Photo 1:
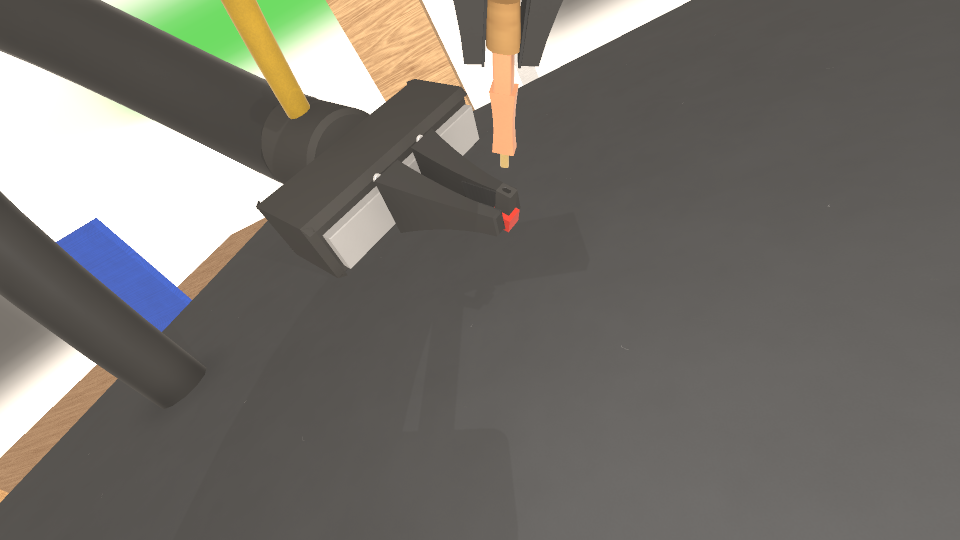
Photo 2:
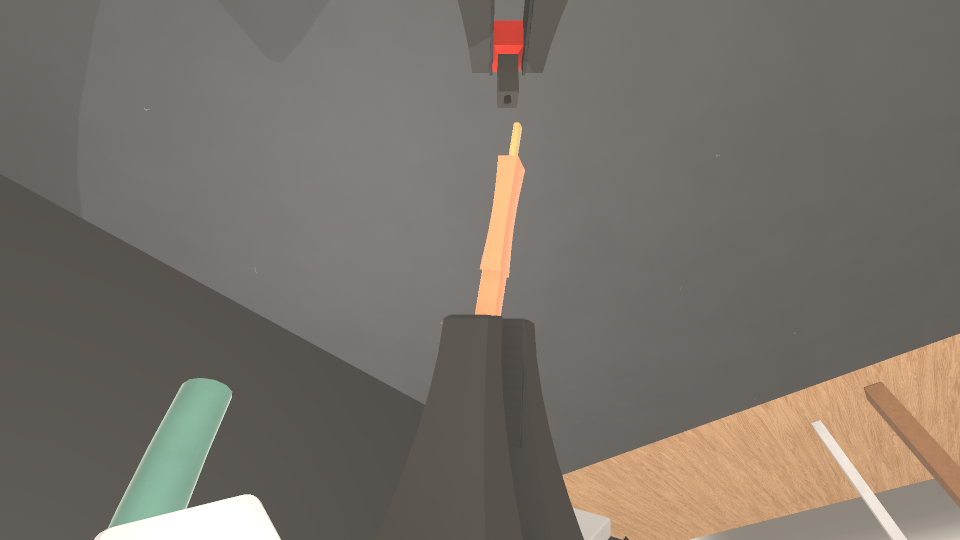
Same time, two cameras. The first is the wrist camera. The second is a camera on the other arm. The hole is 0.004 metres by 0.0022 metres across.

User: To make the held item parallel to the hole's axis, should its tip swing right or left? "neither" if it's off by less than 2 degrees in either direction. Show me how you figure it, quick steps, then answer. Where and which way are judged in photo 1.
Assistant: Tip at (504,166)
50 mm back along its center line: (503,67)
If it were straight, that would be at (512,50)
The difference has a component of 7.6 px left
At about 3.22 px/mm, that's 7.6 / 3.22 = 2.4 mm
Its rear end leans asin(2.4 / 50) = 3° that way, so its tip points right
Answer: left
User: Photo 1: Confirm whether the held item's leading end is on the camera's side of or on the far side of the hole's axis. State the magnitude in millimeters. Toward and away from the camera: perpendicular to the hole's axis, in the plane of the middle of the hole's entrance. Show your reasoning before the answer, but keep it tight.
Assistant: Photo 1: tip at (504,166), hole at (506,190)
Photo 2: tip at (517,125), hole at (507,99)
Let g be the gap along the axis, d the offset away from photo 1's camera, and s the offset to the right in photo 1
s ≈ -1.8 mm
In photo 1 it looks 9.9 mm out along the axis: 0.67 g + 0.75 d + 0.01 s = 9.9
In photo 2 it looks 6.7 mm out along the axis: 0.81 g - 0.25 d + 0.53 s = 6.7
Solving: g = 10.6 mm, d = 3.7 mm
Answer: far side, 3.7 mm
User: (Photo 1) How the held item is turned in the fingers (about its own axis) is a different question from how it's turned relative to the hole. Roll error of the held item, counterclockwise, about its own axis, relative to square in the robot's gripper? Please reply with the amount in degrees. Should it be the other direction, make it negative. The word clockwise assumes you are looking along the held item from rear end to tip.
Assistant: -15
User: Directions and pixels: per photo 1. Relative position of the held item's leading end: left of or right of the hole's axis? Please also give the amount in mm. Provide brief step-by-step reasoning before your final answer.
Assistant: Tip at (504,166), hole at (506,190)
Gap along the axis ≈ 10.6 mm
Pushed straight in, it lands at (503,183)
Its miss has a component of 4.1 px left
Scale that way ≈ 2.27 px/mm
Offset = 4.1 / 2.27 = 1.8 mm
Answer: left, 1.8 mm
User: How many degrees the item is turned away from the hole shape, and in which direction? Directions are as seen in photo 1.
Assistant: 19° counterclockwise
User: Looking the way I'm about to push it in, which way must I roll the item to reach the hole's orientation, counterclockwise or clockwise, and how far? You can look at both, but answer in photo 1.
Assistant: Clockwise, 19°.
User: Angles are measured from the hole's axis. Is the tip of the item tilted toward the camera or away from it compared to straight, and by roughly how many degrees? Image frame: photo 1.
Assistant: Away from the camera, 9°
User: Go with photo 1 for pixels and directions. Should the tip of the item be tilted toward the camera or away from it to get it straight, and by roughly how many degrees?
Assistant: Toward the camera, 9°
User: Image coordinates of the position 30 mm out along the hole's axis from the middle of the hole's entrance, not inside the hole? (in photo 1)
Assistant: (511,136)
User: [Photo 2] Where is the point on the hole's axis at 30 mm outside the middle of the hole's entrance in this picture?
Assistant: (509,196)
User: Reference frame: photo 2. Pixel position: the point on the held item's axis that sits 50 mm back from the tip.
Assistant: (489,304)
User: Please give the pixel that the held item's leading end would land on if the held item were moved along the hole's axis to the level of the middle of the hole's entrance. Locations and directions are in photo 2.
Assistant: (517,92)
